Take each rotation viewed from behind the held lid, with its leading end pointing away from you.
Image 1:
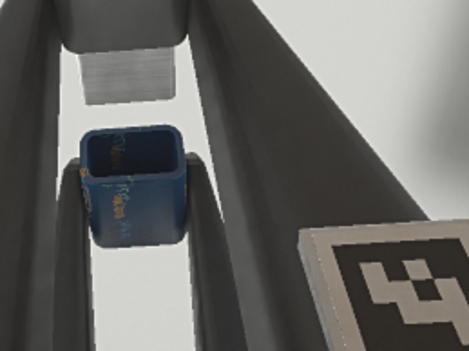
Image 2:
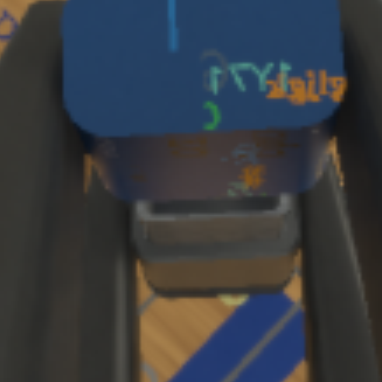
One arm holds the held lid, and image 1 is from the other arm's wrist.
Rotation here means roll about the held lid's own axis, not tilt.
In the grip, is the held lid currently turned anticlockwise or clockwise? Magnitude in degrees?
1.3° clockwise

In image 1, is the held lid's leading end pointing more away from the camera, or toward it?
toward
